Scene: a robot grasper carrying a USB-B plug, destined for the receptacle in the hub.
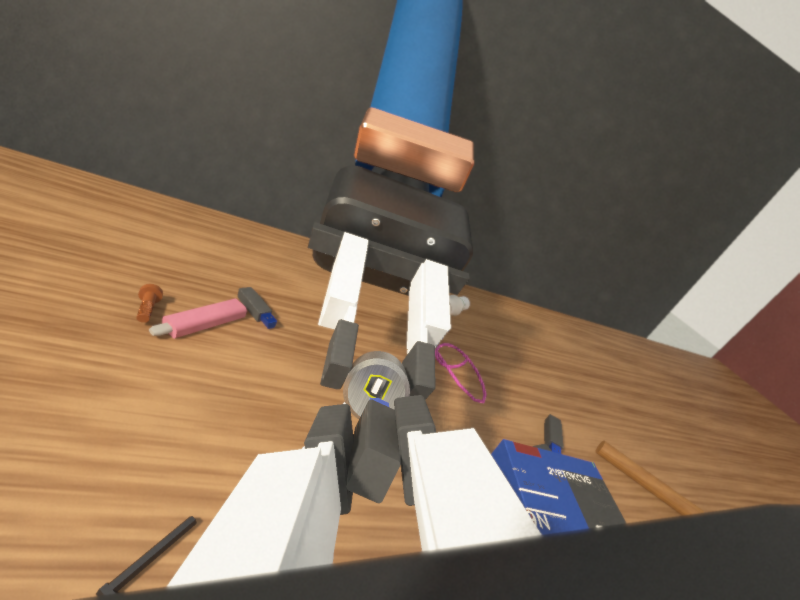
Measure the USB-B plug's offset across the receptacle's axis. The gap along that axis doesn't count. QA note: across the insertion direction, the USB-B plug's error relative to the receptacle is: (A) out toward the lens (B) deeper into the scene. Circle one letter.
B
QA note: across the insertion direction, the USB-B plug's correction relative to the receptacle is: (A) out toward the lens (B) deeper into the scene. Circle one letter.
A
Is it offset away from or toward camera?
Away
